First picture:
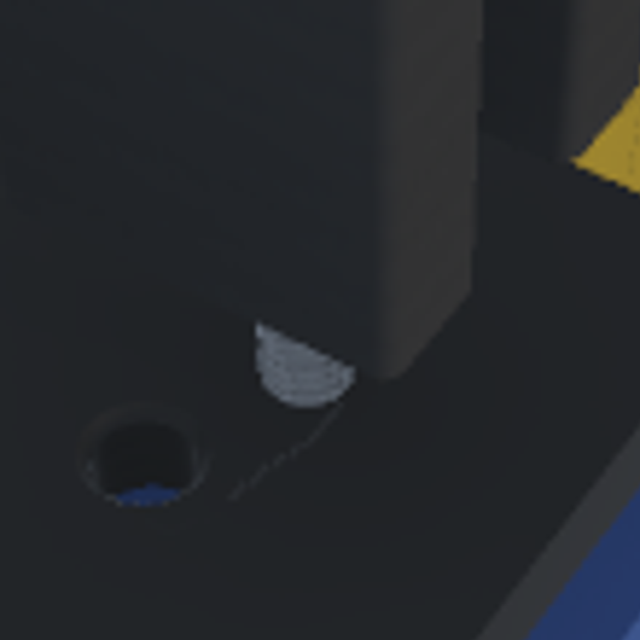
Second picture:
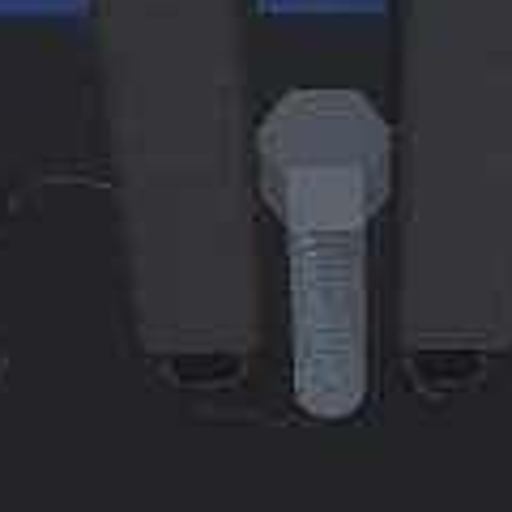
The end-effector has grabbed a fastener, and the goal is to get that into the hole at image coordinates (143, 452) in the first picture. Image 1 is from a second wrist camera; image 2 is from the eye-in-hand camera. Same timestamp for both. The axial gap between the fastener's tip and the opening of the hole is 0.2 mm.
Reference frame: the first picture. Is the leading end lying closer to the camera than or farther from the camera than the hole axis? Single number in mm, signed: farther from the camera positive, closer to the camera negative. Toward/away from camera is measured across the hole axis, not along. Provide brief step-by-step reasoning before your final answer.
The first picture: leading end at (306, 372), hole at (143, 452)
The second picture: leading end at (329, 393), hole at (205, 352)
Let g be the gap along the axis, d the offset away from the first picture's camera, and s the offset to the right in the first picture
s ≈ 8.7 mm
In the first picture it looks 3.1 mm out along the axis: 0.71 g + 0.7 d - 0.03 s = 3.1
In the second picture it looks 8.5 mm across the axis (right is positive): 0.85 d + 0.52 s = 8.5
Solving: g = 0.1 mm, d = 4.7 mm
Answer: 4.7

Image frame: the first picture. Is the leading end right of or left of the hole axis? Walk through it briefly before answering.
Leading end at (306, 372), hole at (143, 452)
Gap along the axis ≈ 0.2 mm
Pushed straight in, it lands at (306, 375)
Its miss has a component of 168.2 px right
Scale that way ≈ 19.37 px/mm
Offset = 168.2 / 19.37 = 8.7 mm
Answer: Right

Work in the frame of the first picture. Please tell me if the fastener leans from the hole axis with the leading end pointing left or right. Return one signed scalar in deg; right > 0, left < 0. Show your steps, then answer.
Leading end at (306, 372)
10 mm back along its center line: (300, 207)
If it were straight, that would be at (300, 207)
The difference has a component of 0.0 px left
At about 20.71 px/mm, that's 0.0 / 20.71 = 0.0 mm
Its back end leans asin(0.0 / 10) = 0° that way
Answer: 0

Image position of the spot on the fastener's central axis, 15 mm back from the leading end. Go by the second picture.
(325, 203)

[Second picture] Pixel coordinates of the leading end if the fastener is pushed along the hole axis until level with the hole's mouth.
(329, 394)
